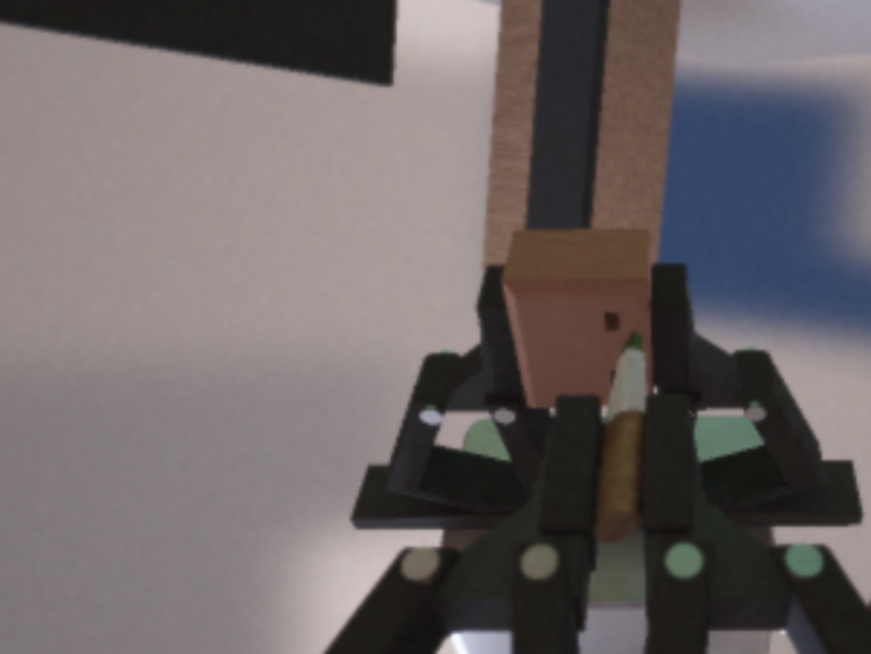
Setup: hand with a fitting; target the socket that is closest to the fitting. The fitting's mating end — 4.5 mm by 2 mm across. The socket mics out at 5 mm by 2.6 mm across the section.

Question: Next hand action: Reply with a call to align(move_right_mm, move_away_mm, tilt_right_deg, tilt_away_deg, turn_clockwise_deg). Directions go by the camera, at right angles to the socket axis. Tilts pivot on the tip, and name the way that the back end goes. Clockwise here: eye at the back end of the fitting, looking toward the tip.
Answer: align(-3.8, -1.7, 2, 1, -31)
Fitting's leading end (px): [633, 337]
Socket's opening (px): [612, 322]
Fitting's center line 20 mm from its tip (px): [625, 426]
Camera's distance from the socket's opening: 14.0 cm
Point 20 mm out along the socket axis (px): [606, 411]
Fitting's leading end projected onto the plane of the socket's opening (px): [633, 329]
